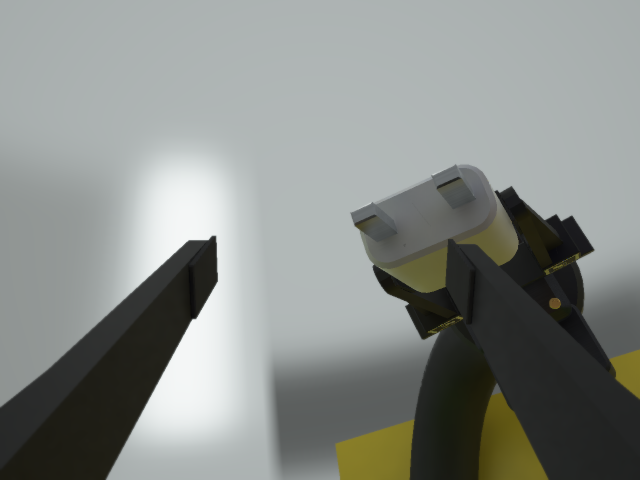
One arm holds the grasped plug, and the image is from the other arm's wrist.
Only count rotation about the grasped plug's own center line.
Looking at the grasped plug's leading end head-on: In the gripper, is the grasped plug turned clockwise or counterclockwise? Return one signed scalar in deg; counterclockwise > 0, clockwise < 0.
-7
